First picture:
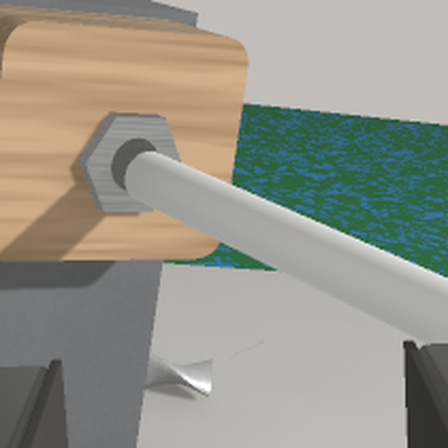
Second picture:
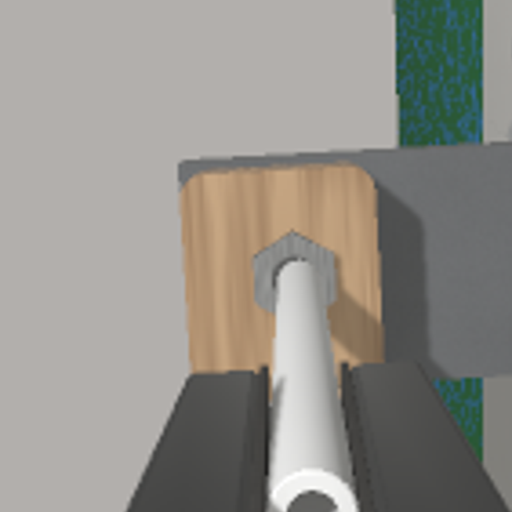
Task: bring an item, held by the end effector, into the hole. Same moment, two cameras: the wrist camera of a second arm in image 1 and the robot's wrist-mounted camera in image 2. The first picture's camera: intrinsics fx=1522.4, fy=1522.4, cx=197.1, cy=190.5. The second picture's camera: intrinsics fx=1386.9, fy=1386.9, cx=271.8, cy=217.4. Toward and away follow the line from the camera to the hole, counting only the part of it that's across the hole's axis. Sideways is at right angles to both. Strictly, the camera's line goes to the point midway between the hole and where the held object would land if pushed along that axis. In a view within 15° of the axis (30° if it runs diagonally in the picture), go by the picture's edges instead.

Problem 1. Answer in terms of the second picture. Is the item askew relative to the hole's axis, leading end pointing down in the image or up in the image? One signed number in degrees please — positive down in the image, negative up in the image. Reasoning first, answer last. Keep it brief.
Leading end at (299, 281)
50 mm back along its center line: (302, 342)
If it were straight, that would be at (302, 337)
The difference has a component of 5.2 px down in the image
At about 8.27 px/mm, that's 5.2 / 8.27 = 0.6 mm
Its back end leans asin(0.6 / 50) = 1° that way, so its leading end points up in the image
Answer: -1
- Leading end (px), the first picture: (147, 176)
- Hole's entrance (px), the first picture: (135, 165)
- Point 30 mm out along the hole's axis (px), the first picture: (266, 223)
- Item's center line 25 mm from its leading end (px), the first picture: (254, 226)
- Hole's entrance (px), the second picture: (294, 279)
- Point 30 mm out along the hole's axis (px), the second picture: (295, 307)
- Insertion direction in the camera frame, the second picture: [0.01, -0.09, 1.00]
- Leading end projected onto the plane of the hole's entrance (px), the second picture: (299, 279)
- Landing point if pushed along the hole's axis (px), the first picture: (134, 170)
